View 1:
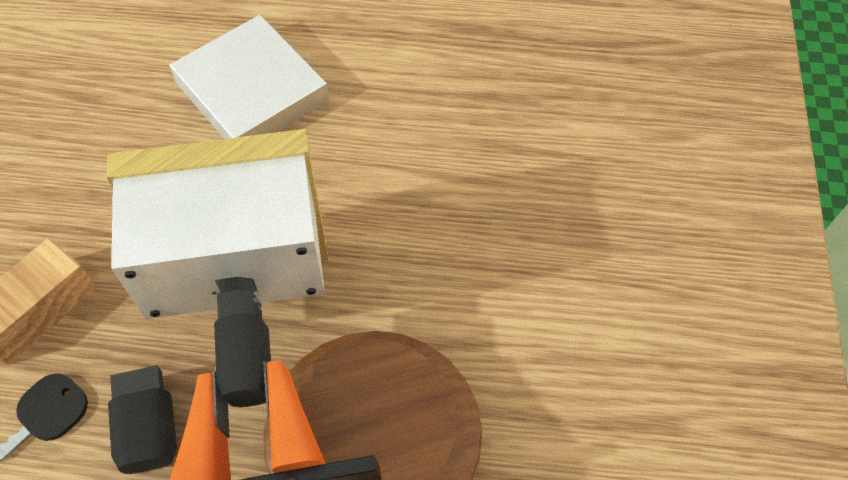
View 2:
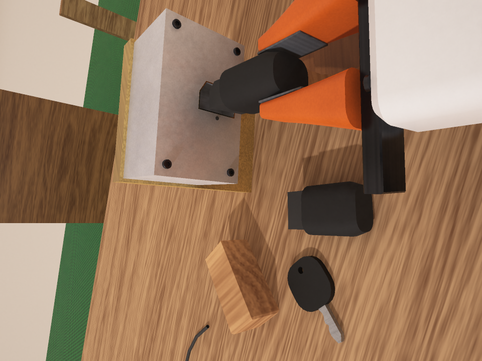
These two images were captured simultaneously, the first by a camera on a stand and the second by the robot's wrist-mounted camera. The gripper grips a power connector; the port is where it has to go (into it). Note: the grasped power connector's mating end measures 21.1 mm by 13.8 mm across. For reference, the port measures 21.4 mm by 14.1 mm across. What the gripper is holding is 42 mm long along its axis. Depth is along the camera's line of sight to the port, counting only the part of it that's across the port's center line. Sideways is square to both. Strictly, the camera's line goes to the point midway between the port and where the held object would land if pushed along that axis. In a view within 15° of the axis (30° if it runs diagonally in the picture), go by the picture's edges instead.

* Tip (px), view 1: x=240, y=299
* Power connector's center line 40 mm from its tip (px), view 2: x=287, y=76
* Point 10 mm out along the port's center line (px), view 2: x=229, y=94

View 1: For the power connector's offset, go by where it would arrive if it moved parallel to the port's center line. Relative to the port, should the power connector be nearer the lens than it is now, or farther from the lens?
Nearer

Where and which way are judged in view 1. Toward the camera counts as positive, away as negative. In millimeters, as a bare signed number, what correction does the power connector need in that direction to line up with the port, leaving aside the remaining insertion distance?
2
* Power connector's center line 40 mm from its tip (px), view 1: x=245, y=392

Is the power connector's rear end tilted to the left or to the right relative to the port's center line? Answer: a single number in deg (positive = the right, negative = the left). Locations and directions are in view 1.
-0.4
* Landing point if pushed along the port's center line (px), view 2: x=221, y=99
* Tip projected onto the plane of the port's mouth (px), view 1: x=240, y=291
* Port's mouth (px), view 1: x=238, y=289

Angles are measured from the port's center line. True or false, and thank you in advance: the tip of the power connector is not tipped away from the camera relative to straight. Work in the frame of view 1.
True
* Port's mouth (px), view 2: x=218, y=99

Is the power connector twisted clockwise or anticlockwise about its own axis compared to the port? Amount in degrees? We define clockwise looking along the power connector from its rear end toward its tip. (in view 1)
Anticlockwise, 5.4°

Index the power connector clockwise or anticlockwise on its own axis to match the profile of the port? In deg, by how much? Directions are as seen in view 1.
Clockwise, 5.4°
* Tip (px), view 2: x=225, y=98
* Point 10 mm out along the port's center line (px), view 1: x=239, y=311
